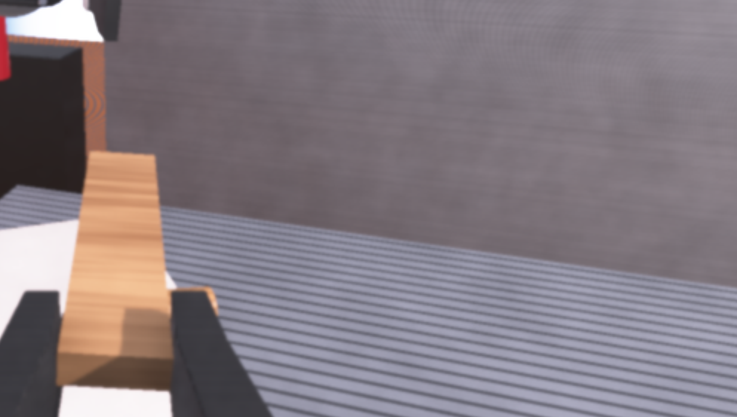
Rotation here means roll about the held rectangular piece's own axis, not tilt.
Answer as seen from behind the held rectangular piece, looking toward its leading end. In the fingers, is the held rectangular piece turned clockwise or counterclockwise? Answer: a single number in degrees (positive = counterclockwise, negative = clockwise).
-4
